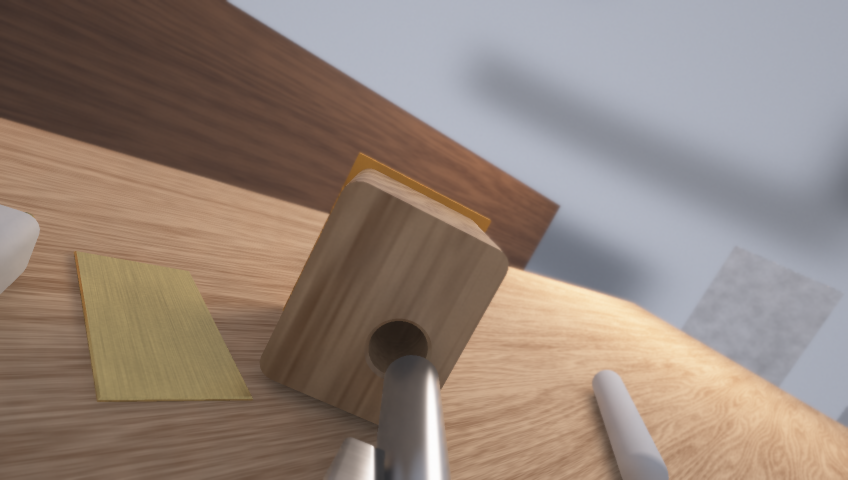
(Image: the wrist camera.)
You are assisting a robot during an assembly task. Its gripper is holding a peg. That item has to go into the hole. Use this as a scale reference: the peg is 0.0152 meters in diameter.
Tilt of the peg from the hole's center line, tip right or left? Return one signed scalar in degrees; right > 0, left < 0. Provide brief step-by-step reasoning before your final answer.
Tip at (411, 380)
30 mm back along its center line: (411, 448)
If it were straight, that would be at (416, 450)
The difference has a component of 4.9 px left
At about 4.69 px/mm, that's 4.9 / 4.69 = 1.0 mm
Its back end leans asin(1.0 / 30) = 2° that way, so its tip points right
Answer: 2
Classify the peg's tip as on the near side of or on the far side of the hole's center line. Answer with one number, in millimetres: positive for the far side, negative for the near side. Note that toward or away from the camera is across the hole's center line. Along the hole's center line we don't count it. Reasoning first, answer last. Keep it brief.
Tip at (411, 380), hole at (398, 350)
Gap along the axis ≈ 4.6 mm
Pushed straight in, it lands at (410, 372)
Its miss has a component of 23.1 px to the far side
Scale that way ≈ 3.26 px/mm
Offset = 23.1 / 3.26 = 7.1 mm
Answer: 7.1
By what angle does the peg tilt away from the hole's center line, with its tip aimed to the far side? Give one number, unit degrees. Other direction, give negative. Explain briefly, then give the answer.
If it were straight, the peg would be seen about 29° from end-on
It's seen about 27° from end-on
Its back end leans 29 - 27 = 2° to the near side, so its tip points to the far side
Answer: 2
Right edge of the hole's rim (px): (428, 348)
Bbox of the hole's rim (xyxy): [368, 322, 428, 378]
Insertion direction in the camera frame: [-0.06, -0.21, 0.98]
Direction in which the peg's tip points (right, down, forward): [-0.03, -0.19, 0.98]
